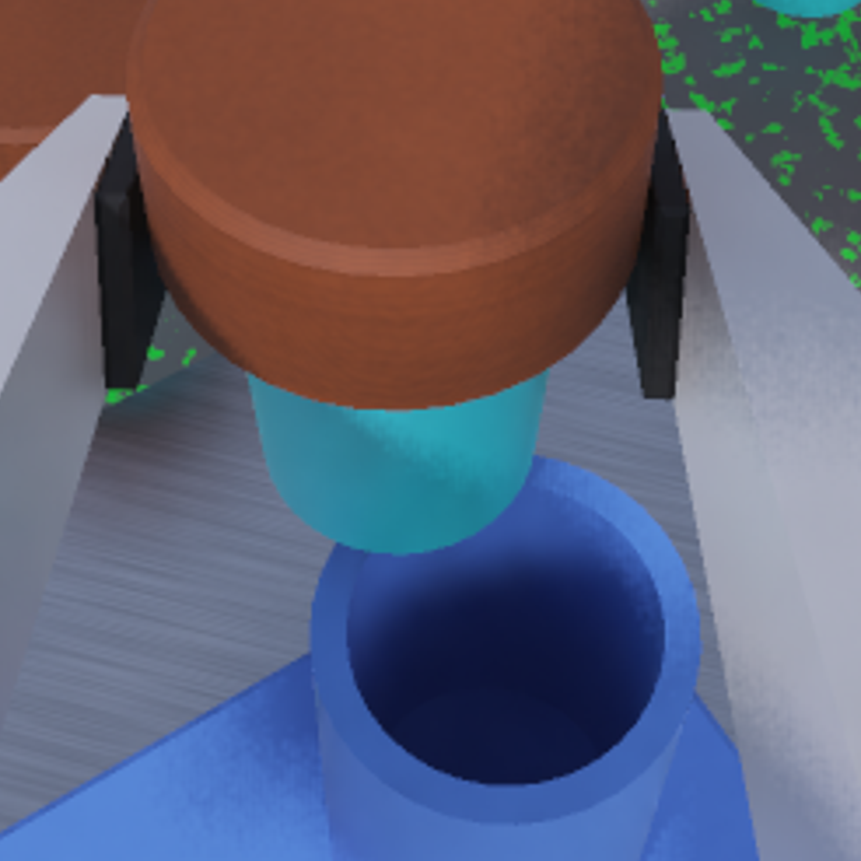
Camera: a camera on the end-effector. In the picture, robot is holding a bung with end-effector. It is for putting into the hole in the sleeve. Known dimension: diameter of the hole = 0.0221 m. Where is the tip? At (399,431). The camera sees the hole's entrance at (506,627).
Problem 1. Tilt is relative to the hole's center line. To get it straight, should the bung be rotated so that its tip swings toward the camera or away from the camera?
Away from the camera

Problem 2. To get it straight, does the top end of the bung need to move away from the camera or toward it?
Toward

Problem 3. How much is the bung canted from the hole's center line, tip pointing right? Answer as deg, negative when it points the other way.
0

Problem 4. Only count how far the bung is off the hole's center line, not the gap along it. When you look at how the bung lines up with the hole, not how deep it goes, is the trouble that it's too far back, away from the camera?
Yes

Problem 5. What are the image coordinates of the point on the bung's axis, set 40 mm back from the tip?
(396,51)

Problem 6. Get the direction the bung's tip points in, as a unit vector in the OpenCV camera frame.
[-0.05, 0.64, 0.77]

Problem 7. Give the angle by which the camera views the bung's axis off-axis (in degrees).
32°

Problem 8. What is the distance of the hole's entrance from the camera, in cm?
13.5 cm

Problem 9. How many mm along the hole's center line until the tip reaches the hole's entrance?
3 mm

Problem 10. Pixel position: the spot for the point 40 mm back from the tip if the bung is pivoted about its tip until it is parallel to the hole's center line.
(397,79)

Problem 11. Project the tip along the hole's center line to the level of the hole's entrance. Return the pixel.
(400,451)

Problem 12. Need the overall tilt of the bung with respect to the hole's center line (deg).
3°
